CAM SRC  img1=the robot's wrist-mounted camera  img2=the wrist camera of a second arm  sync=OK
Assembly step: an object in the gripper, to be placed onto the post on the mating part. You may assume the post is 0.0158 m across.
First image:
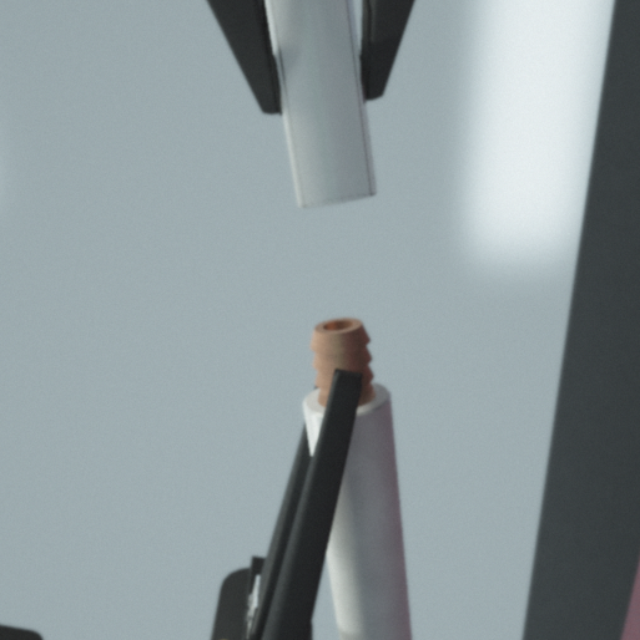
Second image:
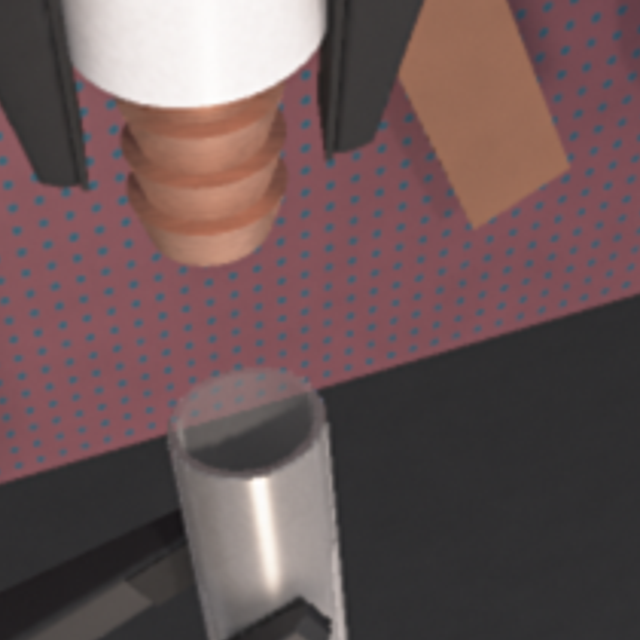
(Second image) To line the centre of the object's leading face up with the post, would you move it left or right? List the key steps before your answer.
Leading end at (245,420), post at (209,223)
Gap along the axis ≈ 29.8 mm
Pushed straight on, it lands at (232,197)
Its miss has a component of 24.2 px right
Scale that way ≈ 9.97 px/mm
Offset = 24.2 / 9.97 = 2.4 mm
Answer: left
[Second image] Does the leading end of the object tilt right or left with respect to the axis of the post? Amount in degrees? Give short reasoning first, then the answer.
Leading end at (245,420)
30 mm back along its center line: (271,593)
If it were straight, that would be at (256,590)
The difference has a component of 14.8 px right
At about 7.48 px/mm, that's 14.8 / 7.48 = 2.0 mm
Its back end leans asin(2.0 / 30) = 4° that way, so its leading end points left
Answer: left, 4°
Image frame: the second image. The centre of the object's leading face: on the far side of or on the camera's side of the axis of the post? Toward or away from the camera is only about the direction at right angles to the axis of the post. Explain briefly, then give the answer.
The second image: leading end at (245,420), post at (209,223)
The first image: leading end at (337,200), post at (338,325)
Let g be the gap along the axis, d the offset away from the second image's camera, and s the offset to the right in the second image
s ≈ 2.4 mm
In the second image it looks 21.5 mm out along the axis: 0.8 g - 0.61 d + 0.01 s = 21.5
In the first image it looks 3.5 mm across the axis (right is positive): 1.0 d - 0.08 s = 3.5
Solving: g = 29.7 mm, d = 3.7 mm
Answer: far side
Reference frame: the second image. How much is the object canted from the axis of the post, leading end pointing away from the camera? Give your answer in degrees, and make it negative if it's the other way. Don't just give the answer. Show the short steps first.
Leading end at (245,420)
30 mm back along its center line: (271,593)
If it were straight, that would be at (256,590)
The difference has a component of 4.9 px towards the camera
At about 5.81 px/mm, that's 4.9 / 5.81 = 0.8 mm
Its back end leans asin(0.8 / 30) = 2° that way, so its leading end points away from the camera
Answer: 2
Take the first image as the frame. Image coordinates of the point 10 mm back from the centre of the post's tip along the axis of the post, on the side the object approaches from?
(333,287)
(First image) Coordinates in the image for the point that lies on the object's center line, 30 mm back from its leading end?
(317,59)
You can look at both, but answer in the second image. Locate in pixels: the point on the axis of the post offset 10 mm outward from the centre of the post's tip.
(216,306)
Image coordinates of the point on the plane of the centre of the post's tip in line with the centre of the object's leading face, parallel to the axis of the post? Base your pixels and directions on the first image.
(351,320)
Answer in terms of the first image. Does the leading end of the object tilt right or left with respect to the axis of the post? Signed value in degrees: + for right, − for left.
2
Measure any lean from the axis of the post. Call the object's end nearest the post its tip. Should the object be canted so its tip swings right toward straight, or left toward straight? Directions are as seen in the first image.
Left
